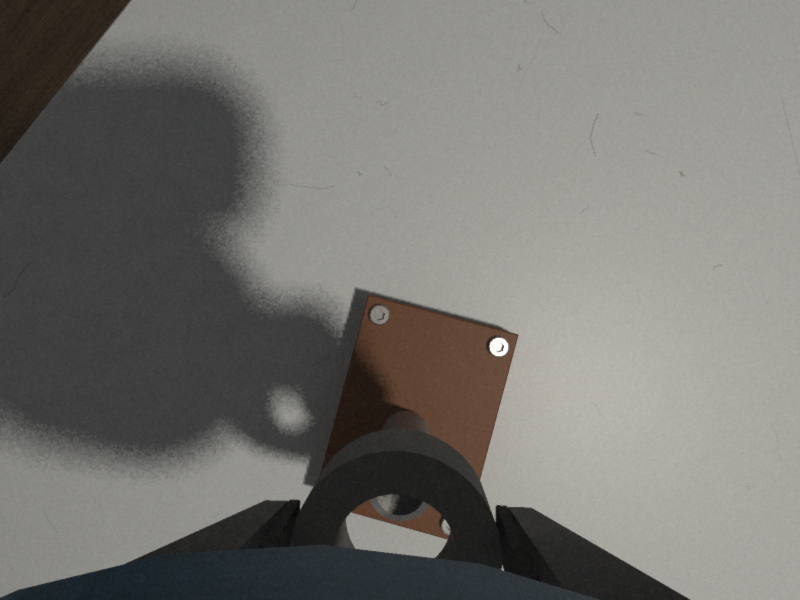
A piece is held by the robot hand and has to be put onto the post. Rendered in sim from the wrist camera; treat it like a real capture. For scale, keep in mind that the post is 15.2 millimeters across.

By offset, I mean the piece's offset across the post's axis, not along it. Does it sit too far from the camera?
Yes.
